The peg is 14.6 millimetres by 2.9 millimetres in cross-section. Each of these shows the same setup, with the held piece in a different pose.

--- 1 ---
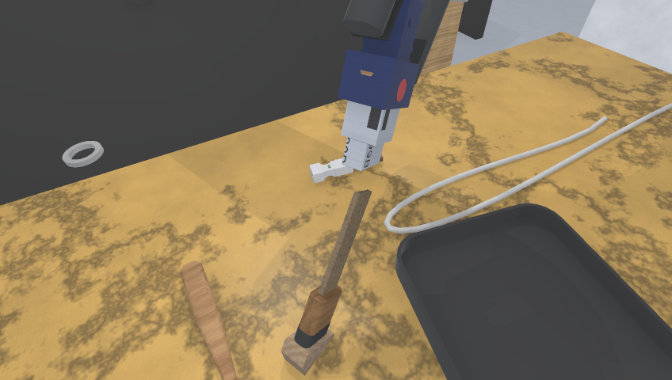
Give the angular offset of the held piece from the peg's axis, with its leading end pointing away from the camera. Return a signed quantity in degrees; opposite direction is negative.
+6
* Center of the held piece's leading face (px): (361, 163)

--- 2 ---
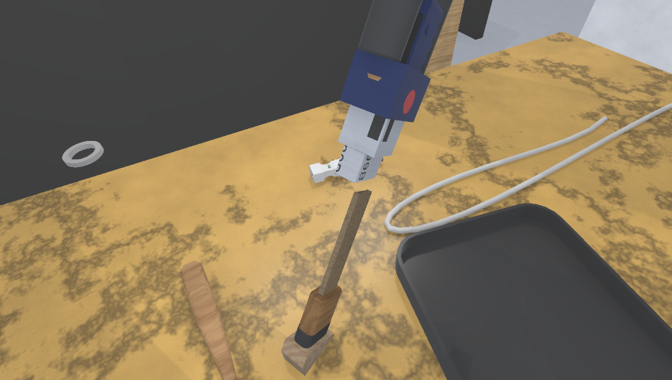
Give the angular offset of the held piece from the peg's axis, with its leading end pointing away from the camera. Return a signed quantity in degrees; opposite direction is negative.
+2
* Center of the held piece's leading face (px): (355, 175)

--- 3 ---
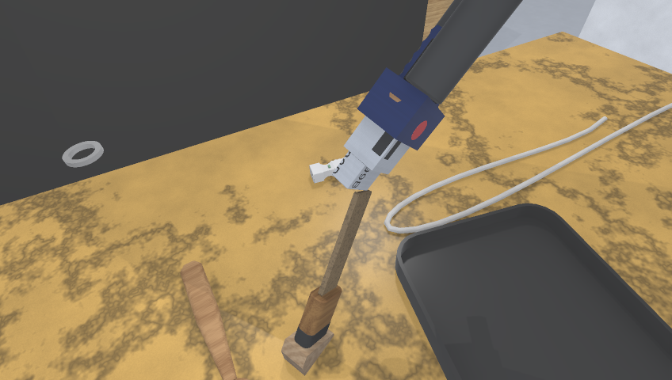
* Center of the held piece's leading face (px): (349, 182)

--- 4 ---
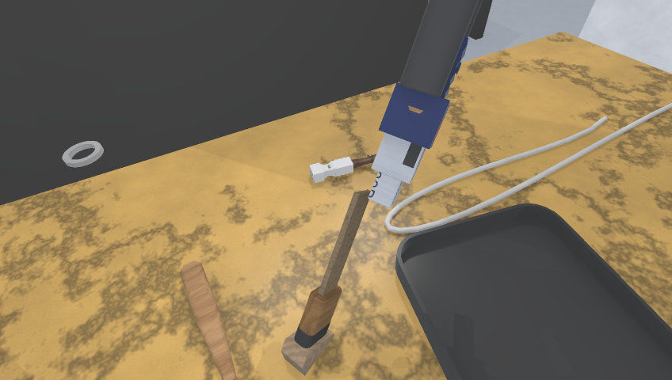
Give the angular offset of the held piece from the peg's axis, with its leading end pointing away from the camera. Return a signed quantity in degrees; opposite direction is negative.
-2
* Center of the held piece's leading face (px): (382, 199)

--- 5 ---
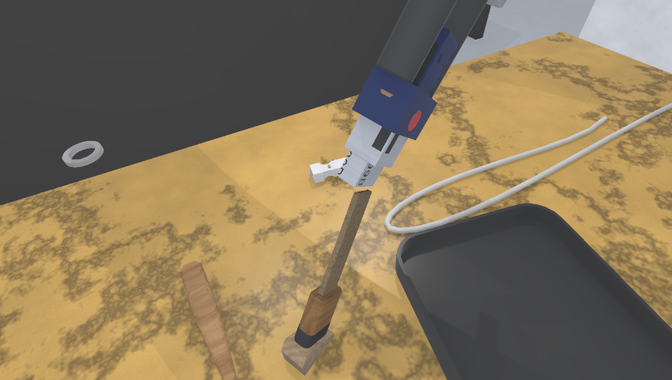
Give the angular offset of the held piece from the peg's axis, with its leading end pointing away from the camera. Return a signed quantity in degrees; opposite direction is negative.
0
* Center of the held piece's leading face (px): (355, 181)

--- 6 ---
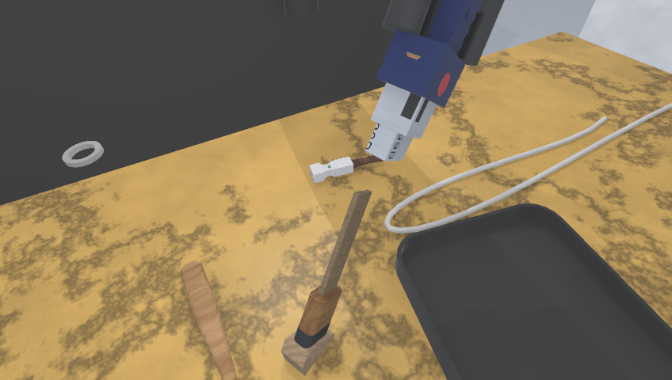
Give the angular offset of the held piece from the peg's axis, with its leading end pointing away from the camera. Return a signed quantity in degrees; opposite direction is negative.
+1
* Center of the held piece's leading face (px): (384, 156)

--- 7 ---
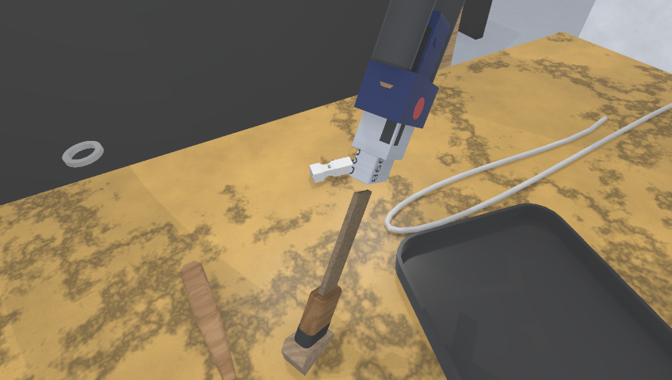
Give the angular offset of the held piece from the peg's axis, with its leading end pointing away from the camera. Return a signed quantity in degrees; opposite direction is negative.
0
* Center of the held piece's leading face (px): (368, 178)

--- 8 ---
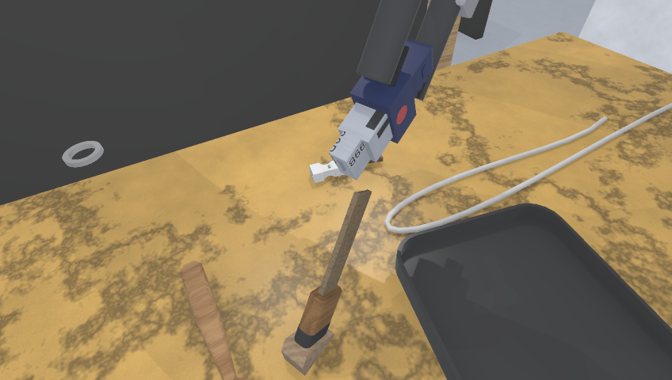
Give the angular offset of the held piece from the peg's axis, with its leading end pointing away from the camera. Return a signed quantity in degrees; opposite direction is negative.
-27
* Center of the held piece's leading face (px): (343, 167)
